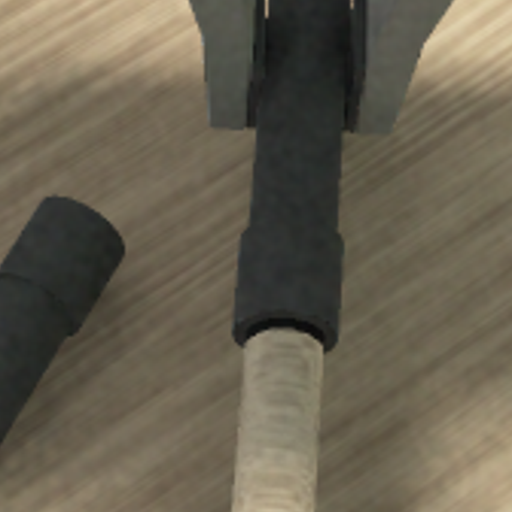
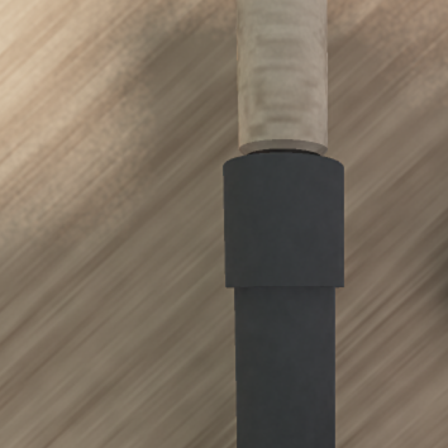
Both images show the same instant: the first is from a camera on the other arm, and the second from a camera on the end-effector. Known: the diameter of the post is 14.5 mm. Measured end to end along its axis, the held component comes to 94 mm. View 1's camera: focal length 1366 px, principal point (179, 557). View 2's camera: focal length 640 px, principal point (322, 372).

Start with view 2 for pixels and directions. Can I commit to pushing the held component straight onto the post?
Yes. It's lined up and straight, so slide it straight on.
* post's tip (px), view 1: (284, 344)
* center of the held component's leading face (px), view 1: (285, 337)
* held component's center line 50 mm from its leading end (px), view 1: (301, 108)
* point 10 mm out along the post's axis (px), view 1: (287, 296)
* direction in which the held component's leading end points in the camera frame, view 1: [-0.09, 0.95, -0.31]
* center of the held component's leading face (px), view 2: (283, 166)
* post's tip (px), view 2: (283, 157)
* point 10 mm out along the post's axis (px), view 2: (284, 219)
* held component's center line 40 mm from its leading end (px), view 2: (286, 408)
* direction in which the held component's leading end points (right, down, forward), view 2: [0.00, -0.99, -0.11]
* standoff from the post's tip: 1.4 mm
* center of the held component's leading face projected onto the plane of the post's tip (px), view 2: (283, 156)
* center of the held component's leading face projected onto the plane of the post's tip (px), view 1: (284, 344)
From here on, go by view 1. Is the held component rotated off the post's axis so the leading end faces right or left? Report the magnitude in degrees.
0 degrees
